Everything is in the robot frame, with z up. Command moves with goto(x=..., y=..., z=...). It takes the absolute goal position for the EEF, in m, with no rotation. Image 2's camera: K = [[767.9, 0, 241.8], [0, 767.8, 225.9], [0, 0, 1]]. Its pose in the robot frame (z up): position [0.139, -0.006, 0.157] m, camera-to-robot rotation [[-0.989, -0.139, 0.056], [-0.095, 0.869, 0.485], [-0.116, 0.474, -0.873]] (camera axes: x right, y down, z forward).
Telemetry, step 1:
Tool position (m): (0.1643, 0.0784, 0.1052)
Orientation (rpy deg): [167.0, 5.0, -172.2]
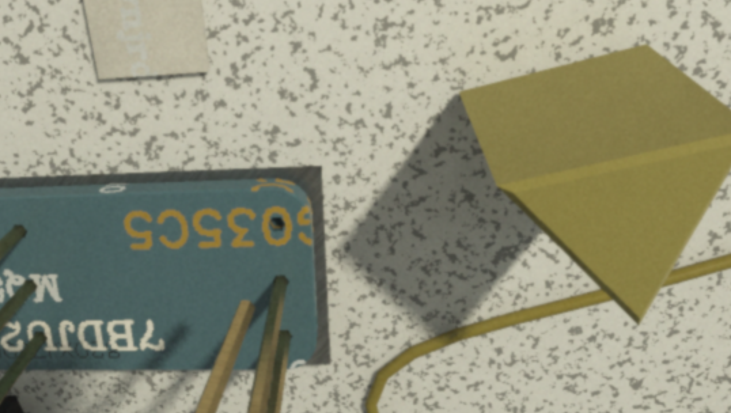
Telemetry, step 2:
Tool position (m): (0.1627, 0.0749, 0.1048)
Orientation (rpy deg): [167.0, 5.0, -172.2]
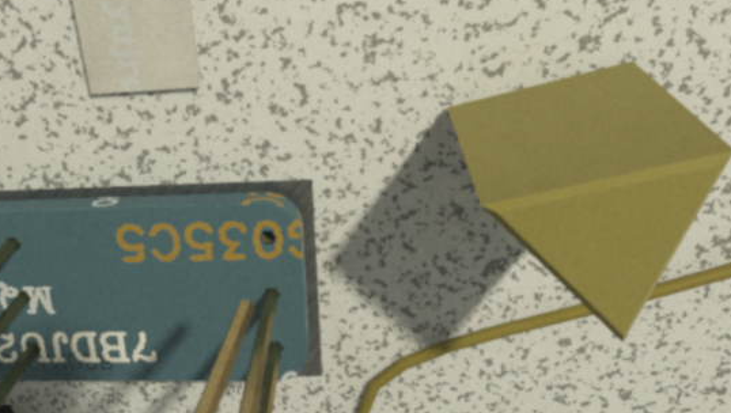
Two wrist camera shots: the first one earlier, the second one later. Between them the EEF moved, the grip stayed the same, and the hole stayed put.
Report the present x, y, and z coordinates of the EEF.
(0.1627, 0.0749, 0.1048)

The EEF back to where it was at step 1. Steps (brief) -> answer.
Now at (0.1627, 0.0749, 0.1048)
Move by (0.0016, 0.0035, 0.0004)
x: 0.1627 + 0.0016 = 0.1643
y: 0.0749 + 0.0035 = 0.0784
z: 0.1048 + 0.0004 = 0.1052
Final answer: goto(x=0.1643, y=0.0784, z=0.1052)
